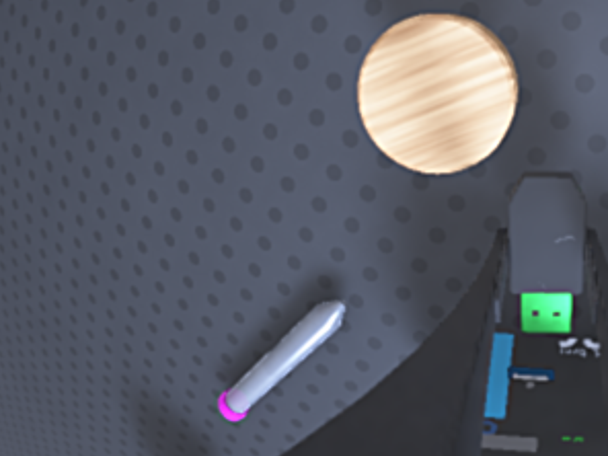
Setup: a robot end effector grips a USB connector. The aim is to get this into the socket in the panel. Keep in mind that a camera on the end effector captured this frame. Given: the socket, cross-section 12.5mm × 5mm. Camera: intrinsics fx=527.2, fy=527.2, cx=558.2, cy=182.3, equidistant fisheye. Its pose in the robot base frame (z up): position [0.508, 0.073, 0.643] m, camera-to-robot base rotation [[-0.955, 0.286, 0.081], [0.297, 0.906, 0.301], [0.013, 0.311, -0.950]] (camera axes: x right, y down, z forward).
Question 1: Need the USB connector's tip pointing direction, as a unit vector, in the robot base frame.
[0.31, 0.95, -0.03]
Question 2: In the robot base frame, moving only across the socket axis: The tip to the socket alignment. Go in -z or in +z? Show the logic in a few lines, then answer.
Move right ≈ -2.9 mm, along [-0.92, 0.38, 0.03]
Move away from the camera ≈ 4.6 mm, along [-0.03, 0.01, -1.00]
z: -2.9 × 0.03 + 4.6 × -1.0 = -4.7 mm
So: -z
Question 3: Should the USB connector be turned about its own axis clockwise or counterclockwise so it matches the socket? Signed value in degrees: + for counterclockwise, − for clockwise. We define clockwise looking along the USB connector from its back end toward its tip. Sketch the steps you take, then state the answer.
Across its tip, its midline runs from [522, 326] to [569, 327]
Matched to the socket, that would run from [522, 326] to [569, 327]
So it's rolled about 0°
So: 0
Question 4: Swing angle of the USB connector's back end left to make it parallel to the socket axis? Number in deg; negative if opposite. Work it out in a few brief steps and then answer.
Tip at [546, 327]
30 mm back along its center line: [547, 219]
If it were straight, that would be at [556, 218]
The difference has a component of 9.1 px left
At about 4.35 px/mm, that's 9.1 / 4.35 = 2.1 mm
Its back end leans asin(2.1 / 30) = 4° that way, so its tip points right
So: -4
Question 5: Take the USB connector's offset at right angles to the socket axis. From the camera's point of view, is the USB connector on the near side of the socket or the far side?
The near side.
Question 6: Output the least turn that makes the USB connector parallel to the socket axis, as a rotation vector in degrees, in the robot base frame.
[1, -1, -4]
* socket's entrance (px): [530, 373]
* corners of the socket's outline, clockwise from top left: [509, 366], [553, 369], [553, 380], [508, 377]
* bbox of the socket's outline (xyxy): [508, 366, 553, 380]
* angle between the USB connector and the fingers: 90°
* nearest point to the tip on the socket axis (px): [535, 316]
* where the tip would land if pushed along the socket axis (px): [540, 384]
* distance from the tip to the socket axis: 5.5 mm
